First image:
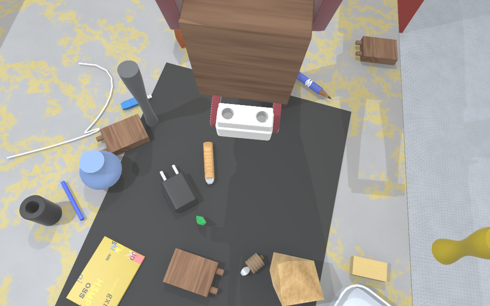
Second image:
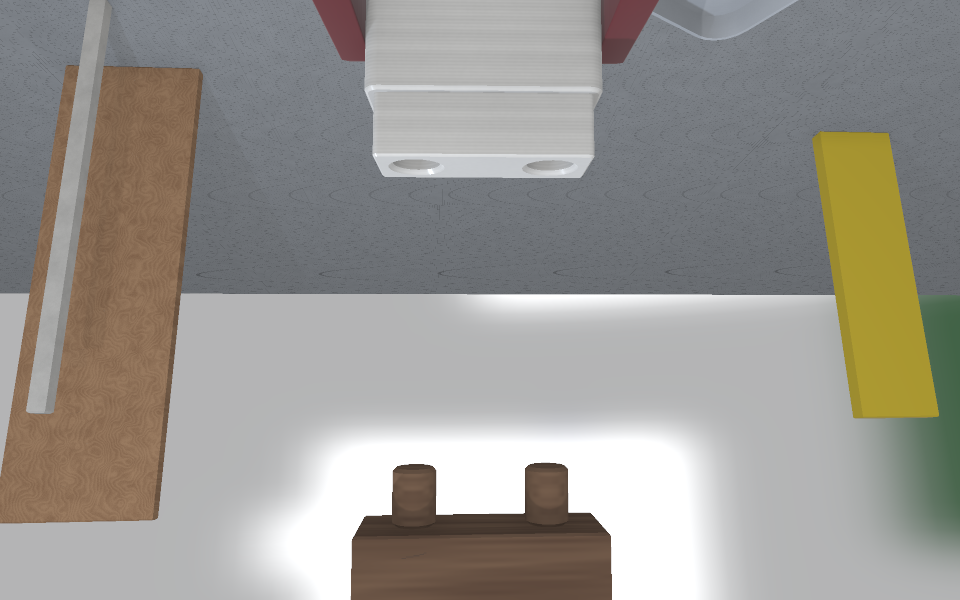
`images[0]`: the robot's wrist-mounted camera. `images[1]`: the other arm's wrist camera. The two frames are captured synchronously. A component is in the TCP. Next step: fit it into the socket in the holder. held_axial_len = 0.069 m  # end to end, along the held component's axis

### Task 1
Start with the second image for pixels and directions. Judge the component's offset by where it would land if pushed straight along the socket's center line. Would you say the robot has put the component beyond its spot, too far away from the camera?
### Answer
Yes
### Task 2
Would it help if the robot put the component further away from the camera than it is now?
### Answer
No
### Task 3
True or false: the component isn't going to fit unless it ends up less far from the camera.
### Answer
True
